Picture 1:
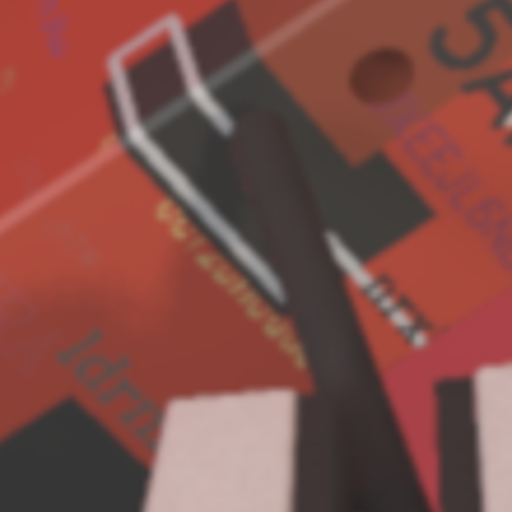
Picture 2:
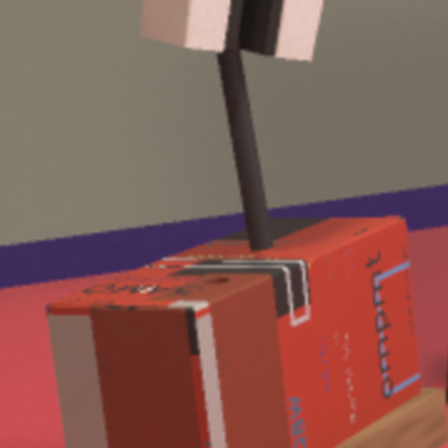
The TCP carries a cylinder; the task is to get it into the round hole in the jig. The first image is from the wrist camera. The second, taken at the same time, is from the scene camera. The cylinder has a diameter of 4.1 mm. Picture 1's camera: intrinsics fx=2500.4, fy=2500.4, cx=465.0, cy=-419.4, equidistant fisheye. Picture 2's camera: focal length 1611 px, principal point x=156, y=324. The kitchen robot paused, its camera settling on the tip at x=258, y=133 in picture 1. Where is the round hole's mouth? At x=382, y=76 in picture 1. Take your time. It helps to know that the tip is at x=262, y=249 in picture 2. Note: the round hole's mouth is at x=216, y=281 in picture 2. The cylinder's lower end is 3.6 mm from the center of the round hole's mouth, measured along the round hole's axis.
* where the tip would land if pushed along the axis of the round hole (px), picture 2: x=264, y=270
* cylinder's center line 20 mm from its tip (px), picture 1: x=330, y=333
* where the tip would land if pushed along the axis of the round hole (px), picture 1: x=247, y=104
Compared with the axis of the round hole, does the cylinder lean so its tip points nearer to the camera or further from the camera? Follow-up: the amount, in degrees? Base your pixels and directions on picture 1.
nearer, 6°
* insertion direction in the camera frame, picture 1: [-0.27, -0.36, 0.90]
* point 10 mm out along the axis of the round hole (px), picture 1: x=418, y=155
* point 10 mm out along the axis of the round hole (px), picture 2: x=209, y=222
